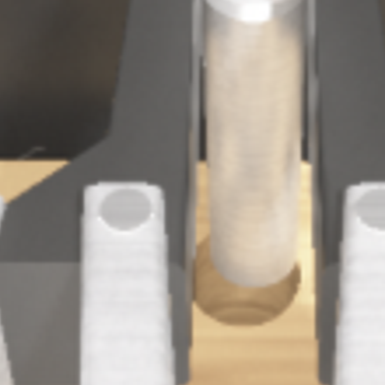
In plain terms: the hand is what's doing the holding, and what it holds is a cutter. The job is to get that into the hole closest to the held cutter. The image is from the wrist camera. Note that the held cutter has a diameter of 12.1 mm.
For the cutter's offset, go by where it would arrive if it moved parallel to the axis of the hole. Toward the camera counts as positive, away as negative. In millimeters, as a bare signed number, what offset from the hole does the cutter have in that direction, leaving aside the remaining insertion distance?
-2.6
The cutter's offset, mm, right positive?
1.5 mm
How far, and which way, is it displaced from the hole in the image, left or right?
1.5 mm right
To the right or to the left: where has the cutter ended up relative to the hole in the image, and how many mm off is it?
To the right, 1.5 mm
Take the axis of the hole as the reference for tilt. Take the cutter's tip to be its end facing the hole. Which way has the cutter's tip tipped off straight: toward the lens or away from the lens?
Toward the lens, by 5.4°.
